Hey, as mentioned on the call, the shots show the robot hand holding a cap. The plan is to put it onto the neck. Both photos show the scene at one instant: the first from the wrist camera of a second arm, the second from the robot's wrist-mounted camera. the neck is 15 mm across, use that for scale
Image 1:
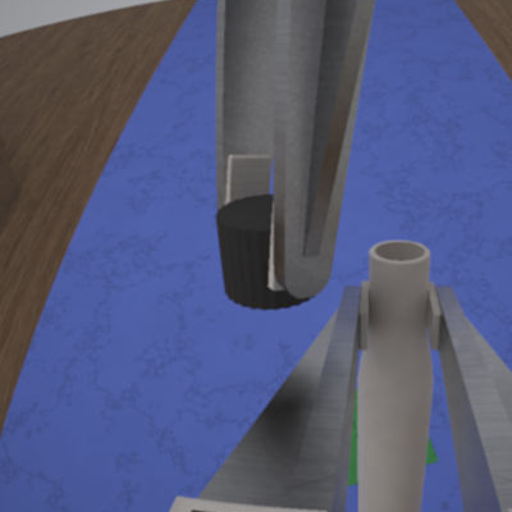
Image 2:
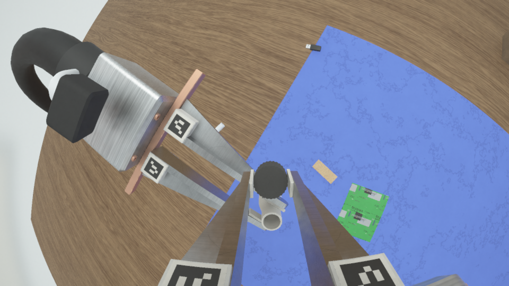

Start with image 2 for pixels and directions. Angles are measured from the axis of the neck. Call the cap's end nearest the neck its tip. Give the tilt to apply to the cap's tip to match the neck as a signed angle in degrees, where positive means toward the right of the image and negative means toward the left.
-2°
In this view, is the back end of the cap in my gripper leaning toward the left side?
Yes
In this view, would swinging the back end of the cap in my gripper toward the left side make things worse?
Yes
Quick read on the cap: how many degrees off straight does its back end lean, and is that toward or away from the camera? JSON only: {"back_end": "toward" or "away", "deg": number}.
{"back_end": "toward", "deg": 2}
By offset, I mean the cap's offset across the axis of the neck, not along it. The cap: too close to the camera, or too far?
Too close
